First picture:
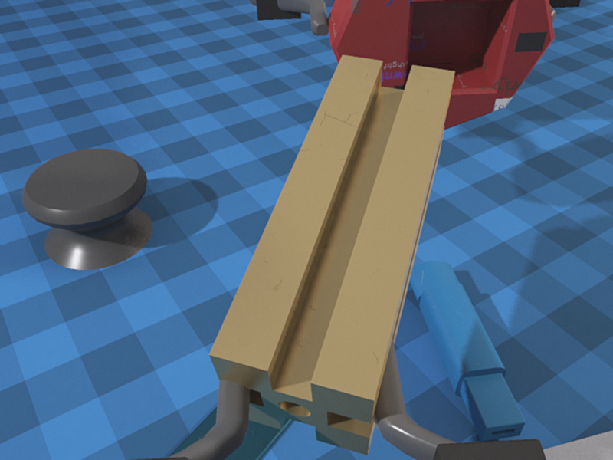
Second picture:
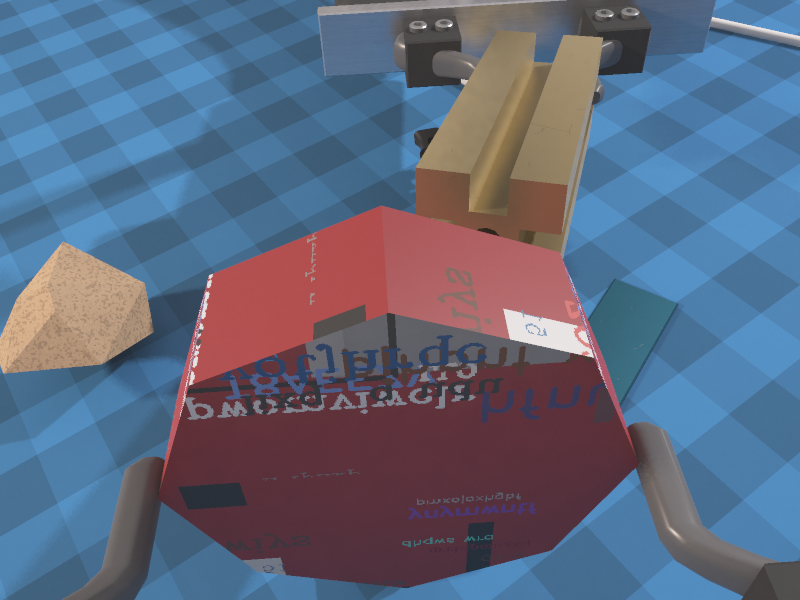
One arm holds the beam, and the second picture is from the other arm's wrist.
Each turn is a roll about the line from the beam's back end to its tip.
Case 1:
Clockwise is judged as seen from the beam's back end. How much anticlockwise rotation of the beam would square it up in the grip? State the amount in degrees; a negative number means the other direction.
-1
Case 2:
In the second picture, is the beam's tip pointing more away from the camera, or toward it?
Toward
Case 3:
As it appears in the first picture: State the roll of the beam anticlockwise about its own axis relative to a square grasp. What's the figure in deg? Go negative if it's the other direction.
1
